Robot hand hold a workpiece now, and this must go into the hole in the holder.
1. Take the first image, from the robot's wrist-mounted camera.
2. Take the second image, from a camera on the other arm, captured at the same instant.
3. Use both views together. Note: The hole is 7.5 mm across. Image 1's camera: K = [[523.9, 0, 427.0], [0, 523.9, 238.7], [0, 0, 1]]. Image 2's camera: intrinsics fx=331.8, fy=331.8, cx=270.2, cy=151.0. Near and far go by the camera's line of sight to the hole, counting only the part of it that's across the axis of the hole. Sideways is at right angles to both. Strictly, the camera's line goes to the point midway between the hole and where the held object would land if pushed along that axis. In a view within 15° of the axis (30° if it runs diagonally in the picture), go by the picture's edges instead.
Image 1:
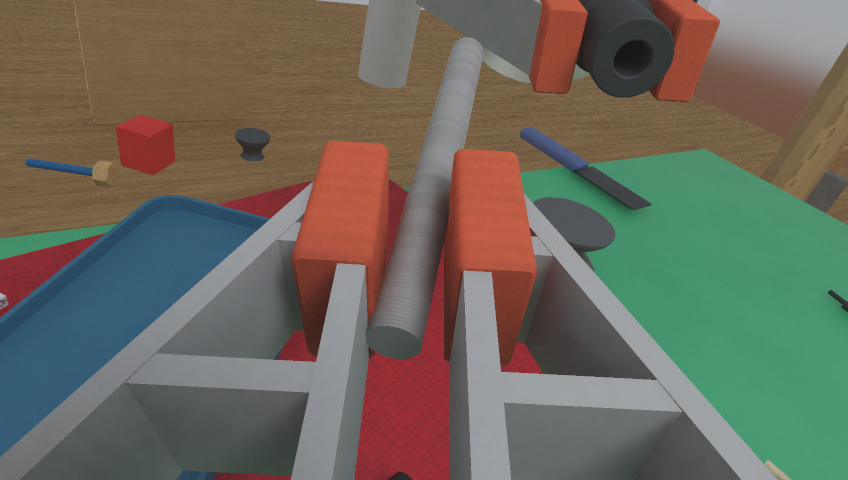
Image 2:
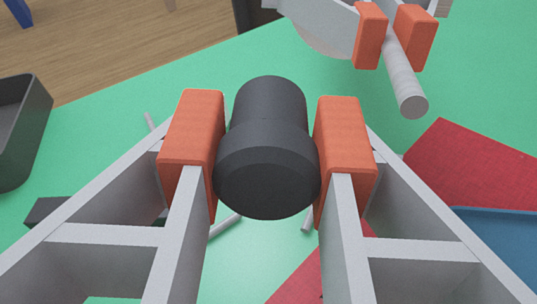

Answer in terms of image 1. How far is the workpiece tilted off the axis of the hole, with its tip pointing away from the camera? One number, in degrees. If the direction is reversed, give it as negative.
-2
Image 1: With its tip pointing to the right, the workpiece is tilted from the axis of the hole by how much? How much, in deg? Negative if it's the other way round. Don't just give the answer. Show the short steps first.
Tip at (467, 53)
50 mm back along its center line: (423, 224)
If it were straight, that would be at (483, 186)
The difference has a component of 73.8 px to the left
At about 7.33 px/mm, that's 73.8 / 7.33 = 10.1 mm
Its back end leans asin(10.1 / 50) = 12° that way, so its tip points to the right
=> 12
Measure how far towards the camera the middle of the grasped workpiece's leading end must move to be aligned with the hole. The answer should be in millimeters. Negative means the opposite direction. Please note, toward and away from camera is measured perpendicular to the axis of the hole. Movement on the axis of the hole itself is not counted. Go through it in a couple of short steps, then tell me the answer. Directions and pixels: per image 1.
Image 1: tip at (467, 53), hole at (632, 59)
Image 2: tip at (414, 107), hole at (270, 105)
Let g be the gap along the axis, d the offset away from image 1's camera, and s the offset to the right in image 1
s ≈ -28.0 mm
In image 1 it looks -22.4 mm out along the axis: 0.45 g + 0.86 d + 0.23 s = -22.4
In image 2 it looks 1.3 mm out along the axis: 0.59 g - 0.66 d + 0.47 s = 1.3
Solving: g = 2.4 mm, d = -19.8 mm
=> -19.8
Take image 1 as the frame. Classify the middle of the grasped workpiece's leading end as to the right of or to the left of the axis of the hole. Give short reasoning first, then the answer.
Tip at (467, 53), hole at (632, 59)
Gap along the axis ≈ 2.3 mm
Pushed straight in, it lands at (466, 49)
Its miss has a component of 145.1 px to the left
Scale that way ≈ 5.18 px/mm
Offset = 145.1 / 5.18 = 28.0 mm
=> Left
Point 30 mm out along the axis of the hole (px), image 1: (686, 124)
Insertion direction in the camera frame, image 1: [0.02, -0.62, 0.79]
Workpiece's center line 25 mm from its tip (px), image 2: (399, 69)
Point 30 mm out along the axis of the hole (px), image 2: (273, 46)
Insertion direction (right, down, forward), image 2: [-0.03, 0.69, -0.72]
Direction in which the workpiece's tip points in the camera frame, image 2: [-0.17, 0.57, -0.81]
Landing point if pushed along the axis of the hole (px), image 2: (417, 113)
